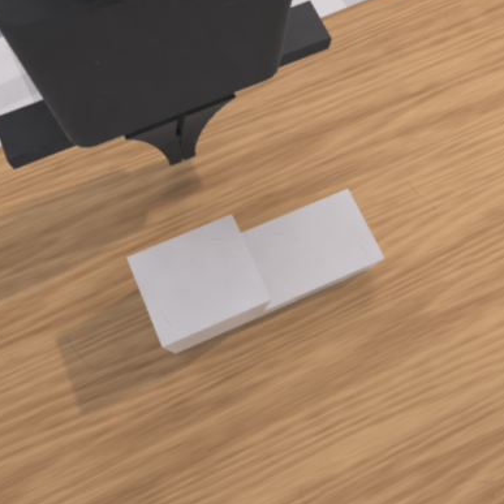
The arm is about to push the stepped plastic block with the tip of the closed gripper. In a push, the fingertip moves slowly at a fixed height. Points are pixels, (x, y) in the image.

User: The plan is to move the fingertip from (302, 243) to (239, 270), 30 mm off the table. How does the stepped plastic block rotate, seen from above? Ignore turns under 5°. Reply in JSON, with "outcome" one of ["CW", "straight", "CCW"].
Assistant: {"outcome": "straight"}
